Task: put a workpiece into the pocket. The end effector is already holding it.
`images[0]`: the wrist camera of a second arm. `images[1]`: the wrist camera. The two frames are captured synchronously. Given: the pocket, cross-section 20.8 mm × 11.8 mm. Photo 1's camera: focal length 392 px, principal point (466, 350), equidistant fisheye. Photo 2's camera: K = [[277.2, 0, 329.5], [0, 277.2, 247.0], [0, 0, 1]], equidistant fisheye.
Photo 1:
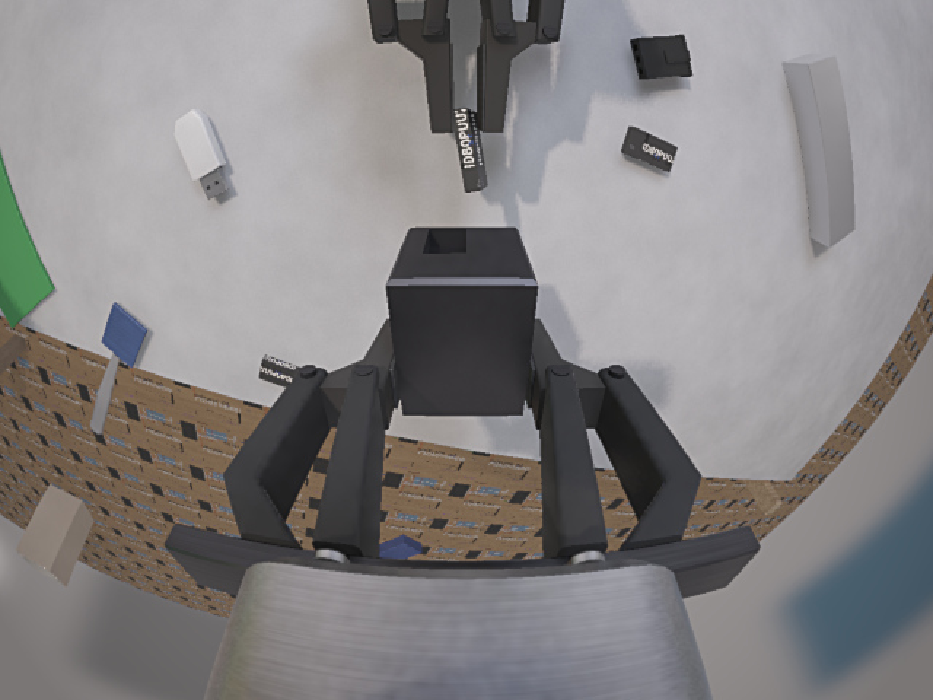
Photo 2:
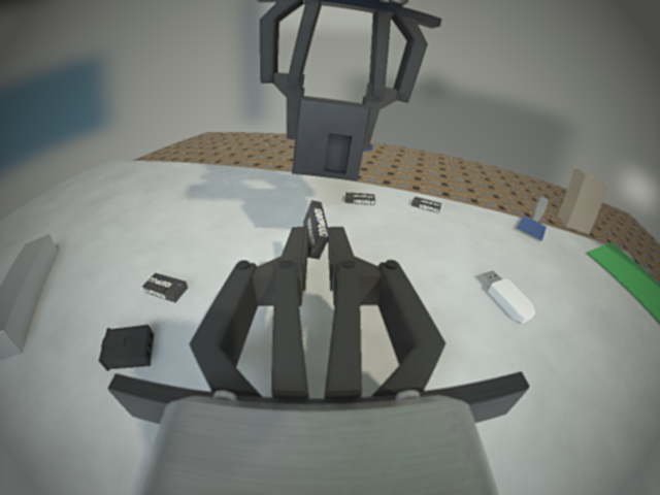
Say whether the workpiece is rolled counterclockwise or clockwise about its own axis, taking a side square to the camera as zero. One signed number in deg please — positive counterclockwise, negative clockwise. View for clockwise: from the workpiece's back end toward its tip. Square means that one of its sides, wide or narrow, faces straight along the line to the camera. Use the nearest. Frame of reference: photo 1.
-12.1
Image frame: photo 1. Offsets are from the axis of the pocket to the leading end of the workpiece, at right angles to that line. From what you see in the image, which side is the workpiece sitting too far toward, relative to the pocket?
The right
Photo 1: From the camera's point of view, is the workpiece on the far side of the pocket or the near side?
The far side
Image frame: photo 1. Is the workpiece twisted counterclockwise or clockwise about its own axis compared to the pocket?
Clockwise
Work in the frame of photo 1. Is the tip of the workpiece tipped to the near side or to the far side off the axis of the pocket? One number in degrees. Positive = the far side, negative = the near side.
-8.4
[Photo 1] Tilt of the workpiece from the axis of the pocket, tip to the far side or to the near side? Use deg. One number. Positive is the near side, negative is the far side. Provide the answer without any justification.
8.4
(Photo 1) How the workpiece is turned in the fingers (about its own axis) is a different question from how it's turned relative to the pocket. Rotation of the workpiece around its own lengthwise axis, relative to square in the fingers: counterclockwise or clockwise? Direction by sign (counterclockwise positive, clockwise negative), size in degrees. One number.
-19.7
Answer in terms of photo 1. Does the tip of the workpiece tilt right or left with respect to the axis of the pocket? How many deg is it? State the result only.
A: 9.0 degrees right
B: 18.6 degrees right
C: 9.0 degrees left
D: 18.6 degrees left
A
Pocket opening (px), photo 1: (446, 240)
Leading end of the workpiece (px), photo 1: (477, 189)
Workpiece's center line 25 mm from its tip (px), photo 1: (465, 121)
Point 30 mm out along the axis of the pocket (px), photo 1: (444, 136)
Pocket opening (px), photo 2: (337, 154)
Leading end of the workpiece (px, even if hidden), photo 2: (311, 211)
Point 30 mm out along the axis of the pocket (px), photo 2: (341, 170)
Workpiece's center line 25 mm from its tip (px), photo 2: (317, 242)
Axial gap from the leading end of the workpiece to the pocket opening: 8.2 mm
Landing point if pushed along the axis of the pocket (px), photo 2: (312, 205)
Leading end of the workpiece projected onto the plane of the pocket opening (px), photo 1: (476, 211)
